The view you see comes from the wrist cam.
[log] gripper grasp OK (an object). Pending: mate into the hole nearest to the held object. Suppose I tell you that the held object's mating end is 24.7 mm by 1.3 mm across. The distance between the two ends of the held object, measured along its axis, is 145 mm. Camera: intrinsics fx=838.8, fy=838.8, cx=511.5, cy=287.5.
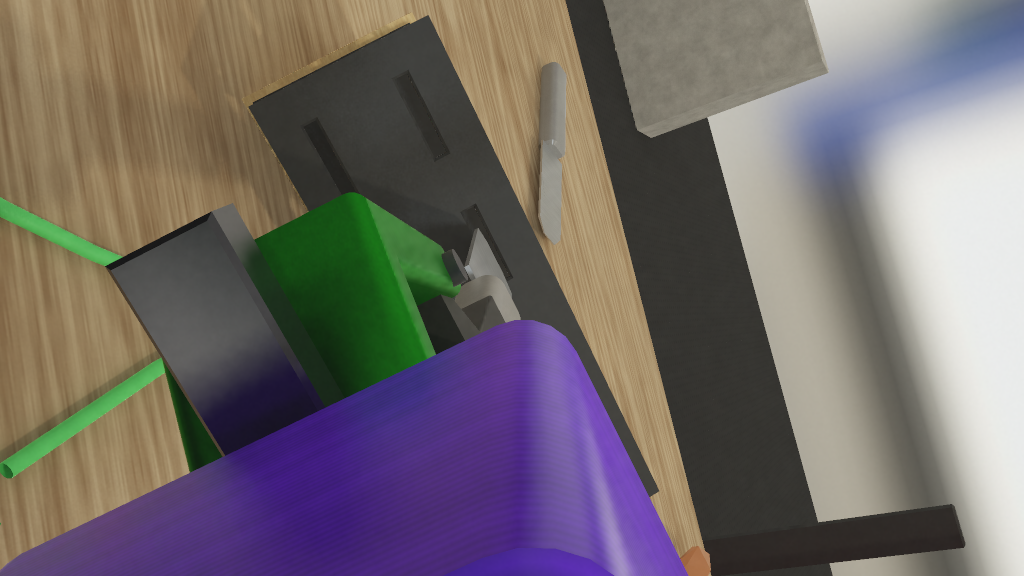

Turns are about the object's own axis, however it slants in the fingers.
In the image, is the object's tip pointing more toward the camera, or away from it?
away
